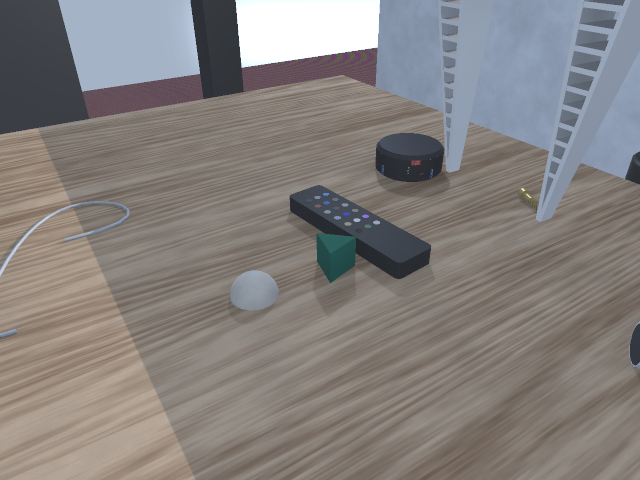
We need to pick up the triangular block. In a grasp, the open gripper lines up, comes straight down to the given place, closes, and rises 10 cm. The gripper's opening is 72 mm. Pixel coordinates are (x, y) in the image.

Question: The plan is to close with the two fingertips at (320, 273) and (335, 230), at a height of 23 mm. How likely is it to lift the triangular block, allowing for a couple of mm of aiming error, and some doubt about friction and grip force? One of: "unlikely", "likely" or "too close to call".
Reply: too close to call
